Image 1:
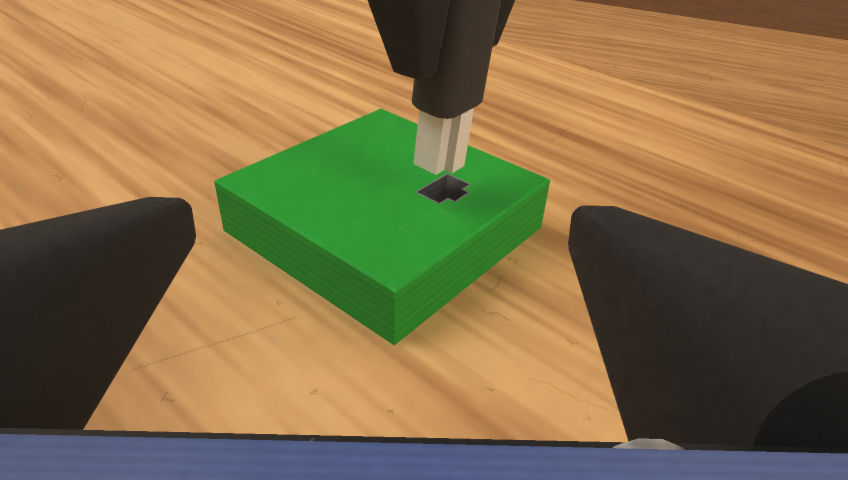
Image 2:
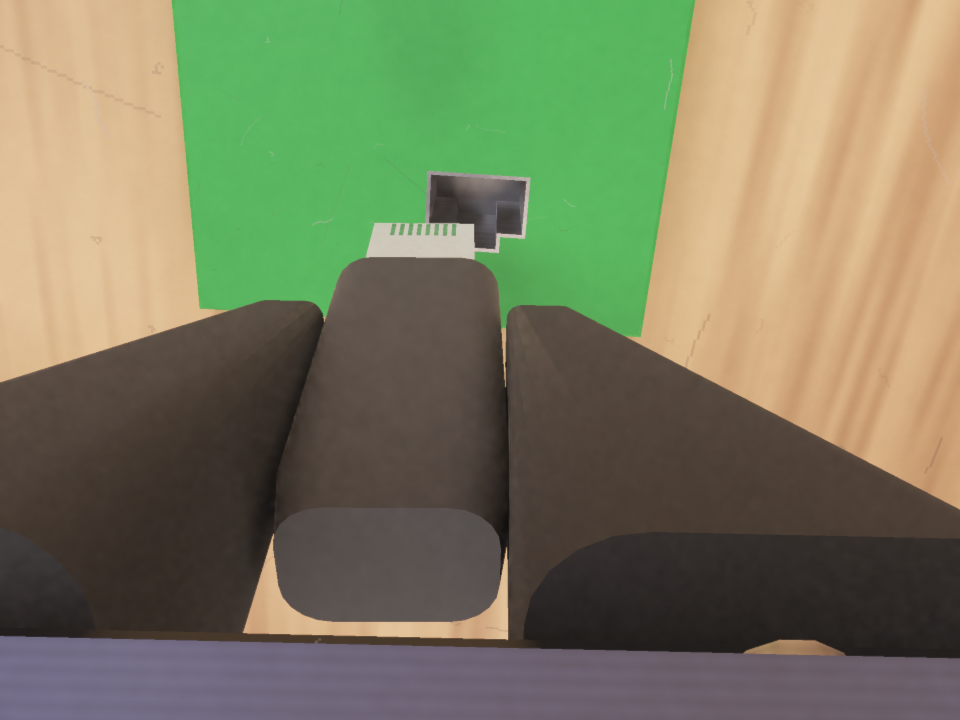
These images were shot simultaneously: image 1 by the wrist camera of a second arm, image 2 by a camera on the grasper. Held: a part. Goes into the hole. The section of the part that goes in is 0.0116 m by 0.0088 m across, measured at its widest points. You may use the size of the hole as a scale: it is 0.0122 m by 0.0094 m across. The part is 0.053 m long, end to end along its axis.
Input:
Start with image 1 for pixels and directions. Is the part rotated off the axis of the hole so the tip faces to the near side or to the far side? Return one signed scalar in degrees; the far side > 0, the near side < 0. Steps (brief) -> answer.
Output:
If it were straight, the part would be seen about 61° from end-on
It's seen about 60° from end-on
Its rear end leans 61 - 60 = 1° to the near side, so its tip points to the far side
So: 1
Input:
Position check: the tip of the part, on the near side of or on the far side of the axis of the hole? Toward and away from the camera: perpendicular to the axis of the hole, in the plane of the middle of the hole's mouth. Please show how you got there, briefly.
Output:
Image 1: tip at (439, 161), hole at (443, 188)
Image 2: tip at (425, 248), hole at (476, 205)
Let g be the gap along the axis, d the offset away from image 1's camera, and s the offset to the right in image 1
s ≈ -1.5 mm
In image 1 it looks 6.2 mm out along the axis: 0.85 g + 0.53 d = 6.2
In image 2 it looks -5.8 mm across the axis (right is positive): 0.79 d + 0.61 s = -5.8
Solving: g = 11.1 mm, d = -6.2 mm
So: near side
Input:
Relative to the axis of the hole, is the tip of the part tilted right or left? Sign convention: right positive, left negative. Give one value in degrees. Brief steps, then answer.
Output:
Tip at (439, 161)
30 mm back along its center line: (457, 36)
If it were straight, that would be at (447, 34)
The difference has a component of 9.7 px right
At about 4.82 px/mm, that's 9.7 / 4.82 = 2.0 mm
Its rear end leans asin(2.0 / 30) = 4° that way, so its tip points left
So: -4
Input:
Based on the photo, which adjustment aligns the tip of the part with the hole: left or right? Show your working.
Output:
Tip at (439, 161), hole at (443, 188)
Gap along the axis ≈ 11.1 mm
Pushed straight in, it lands at (436, 200)
Its miss has a component of 6.1 px left
Scale that way ≈ 3.97 px/mm
Offset = 6.1 / 3.97 = 1.5 mm
So: right
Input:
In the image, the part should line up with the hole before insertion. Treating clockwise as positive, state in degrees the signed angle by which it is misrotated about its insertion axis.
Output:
-3°
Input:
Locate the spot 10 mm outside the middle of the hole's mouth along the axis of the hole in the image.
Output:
(446, 153)
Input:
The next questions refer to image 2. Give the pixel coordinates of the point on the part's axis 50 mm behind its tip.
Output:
(392, 532)
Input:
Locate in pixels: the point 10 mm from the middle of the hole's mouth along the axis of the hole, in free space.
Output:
(475, 229)
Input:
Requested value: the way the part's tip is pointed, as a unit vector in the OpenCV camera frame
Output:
[-0.01, -0.50, 0.86]
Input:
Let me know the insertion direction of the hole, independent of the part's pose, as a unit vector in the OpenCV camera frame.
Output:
[0.02, -0.45, 0.89]
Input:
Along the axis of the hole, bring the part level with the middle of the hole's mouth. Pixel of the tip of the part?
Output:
(431, 220)
